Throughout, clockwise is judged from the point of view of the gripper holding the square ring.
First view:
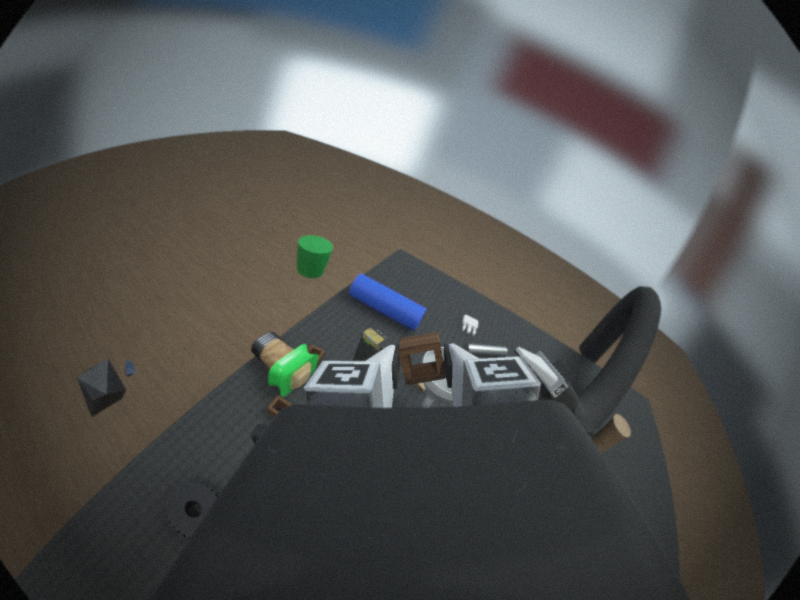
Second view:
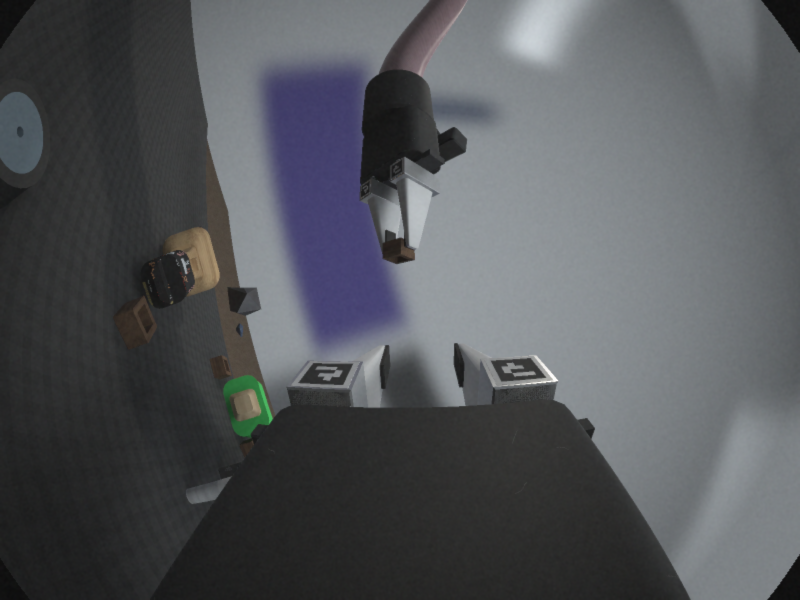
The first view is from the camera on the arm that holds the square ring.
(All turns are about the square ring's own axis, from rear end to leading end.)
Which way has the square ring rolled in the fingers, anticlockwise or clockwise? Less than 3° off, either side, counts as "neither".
Anticlockwise

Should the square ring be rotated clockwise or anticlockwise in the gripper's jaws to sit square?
Clockwise
